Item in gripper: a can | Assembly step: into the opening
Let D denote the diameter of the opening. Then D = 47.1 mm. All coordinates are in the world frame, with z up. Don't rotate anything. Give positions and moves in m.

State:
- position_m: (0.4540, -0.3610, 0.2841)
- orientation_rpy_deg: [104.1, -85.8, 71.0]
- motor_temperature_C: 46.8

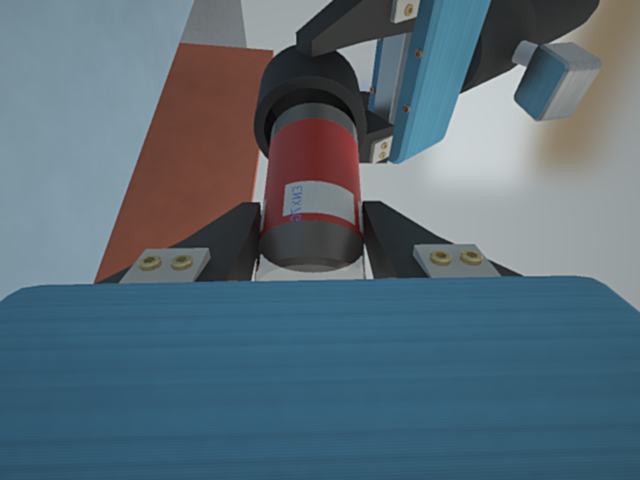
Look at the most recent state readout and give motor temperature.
46.8 C
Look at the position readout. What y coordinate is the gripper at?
-0.3610 m
